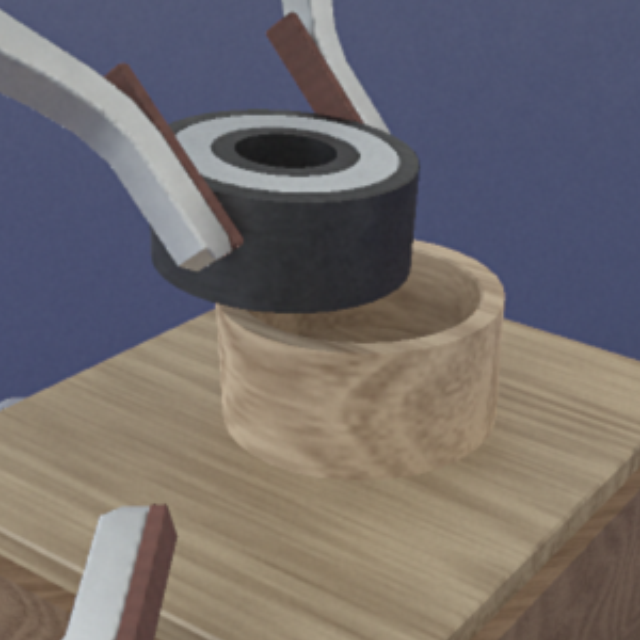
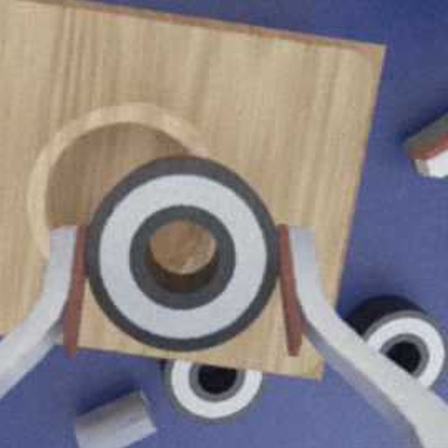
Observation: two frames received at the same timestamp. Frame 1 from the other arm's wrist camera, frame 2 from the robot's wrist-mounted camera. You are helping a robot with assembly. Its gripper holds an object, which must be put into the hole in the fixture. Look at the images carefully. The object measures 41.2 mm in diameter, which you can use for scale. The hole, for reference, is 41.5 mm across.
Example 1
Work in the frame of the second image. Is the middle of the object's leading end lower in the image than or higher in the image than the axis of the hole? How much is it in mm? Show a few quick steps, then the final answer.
Leading end at (182, 241), hole at (126, 205)
Gap along the axis ≈ 9.5 mm
Pushed straight in, it lands at (182, 231)
Its miss has a component of 25.7 px toward the bottom of the picture
Scale that way ≈ 3.89 px/mm
Offset = 25.7 / 3.89 = 6.6 mm
So: Lower, 6.6 mm
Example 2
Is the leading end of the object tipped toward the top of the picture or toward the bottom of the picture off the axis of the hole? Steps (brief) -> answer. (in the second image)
Leading end at (182, 241)
10 mm back along its center line: (182, 250)
If it were straight, that would be at (182, 252)
The difference has a component of 2.6 px toward the top of the picture
At about 4.38 px/mm, that's 2.6 / 4.38 = 0.6 mm
Its back end leans asin(0.6 / 10) = 3° that way, so its leading end points toward the bottom of the picture
So: Down
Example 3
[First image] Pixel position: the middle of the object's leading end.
(283, 256)
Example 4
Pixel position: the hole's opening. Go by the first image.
(361, 288)
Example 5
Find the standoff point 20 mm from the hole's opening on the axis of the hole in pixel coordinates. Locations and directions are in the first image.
(362, 176)
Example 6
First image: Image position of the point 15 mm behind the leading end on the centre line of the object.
(285, 166)
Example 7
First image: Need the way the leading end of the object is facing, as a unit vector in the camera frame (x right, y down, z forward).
[-0.12, 0.85, 0.52]
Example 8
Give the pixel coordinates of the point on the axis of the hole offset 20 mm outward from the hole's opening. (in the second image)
(118, 224)
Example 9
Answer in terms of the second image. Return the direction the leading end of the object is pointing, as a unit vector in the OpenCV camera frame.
[0.01, -0.11, 0.99]
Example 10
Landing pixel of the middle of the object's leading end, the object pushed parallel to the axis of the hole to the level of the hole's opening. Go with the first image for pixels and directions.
(285, 309)
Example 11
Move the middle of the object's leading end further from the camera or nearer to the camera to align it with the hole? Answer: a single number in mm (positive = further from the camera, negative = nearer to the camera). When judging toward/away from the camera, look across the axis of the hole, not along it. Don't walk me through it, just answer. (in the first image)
8.7
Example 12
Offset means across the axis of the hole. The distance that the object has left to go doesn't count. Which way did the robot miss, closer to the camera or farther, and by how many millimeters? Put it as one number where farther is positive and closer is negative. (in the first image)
-8.7 mm
